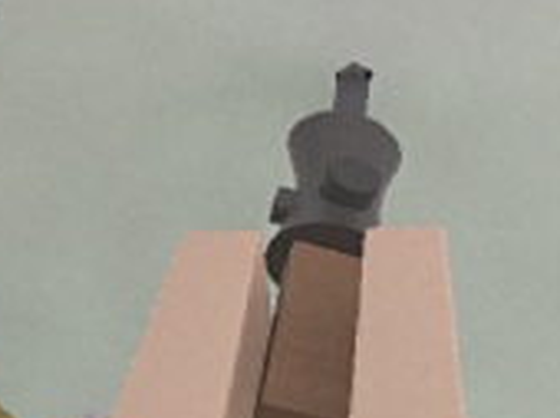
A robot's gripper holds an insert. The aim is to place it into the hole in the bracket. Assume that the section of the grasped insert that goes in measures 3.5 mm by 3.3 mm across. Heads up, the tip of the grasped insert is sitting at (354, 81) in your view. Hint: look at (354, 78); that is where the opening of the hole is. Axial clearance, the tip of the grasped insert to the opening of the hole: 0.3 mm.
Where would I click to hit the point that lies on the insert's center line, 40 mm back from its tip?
(318, 347)
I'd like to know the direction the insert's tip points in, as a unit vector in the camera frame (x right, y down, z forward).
[-0.01, -0.56, 0.83]
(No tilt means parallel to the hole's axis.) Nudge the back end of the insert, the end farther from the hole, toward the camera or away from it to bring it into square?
Away from it
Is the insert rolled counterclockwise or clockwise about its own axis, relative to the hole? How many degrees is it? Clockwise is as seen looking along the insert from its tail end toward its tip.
Can't tell exactly from this view: probably between 13° clockwise and 16° counterclockwise. I'd look again from closer, or from another side.
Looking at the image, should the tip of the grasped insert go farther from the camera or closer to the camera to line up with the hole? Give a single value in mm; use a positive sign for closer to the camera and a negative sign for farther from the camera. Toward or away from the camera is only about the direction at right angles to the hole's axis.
0.2
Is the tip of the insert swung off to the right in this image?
Yes.
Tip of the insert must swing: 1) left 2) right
1
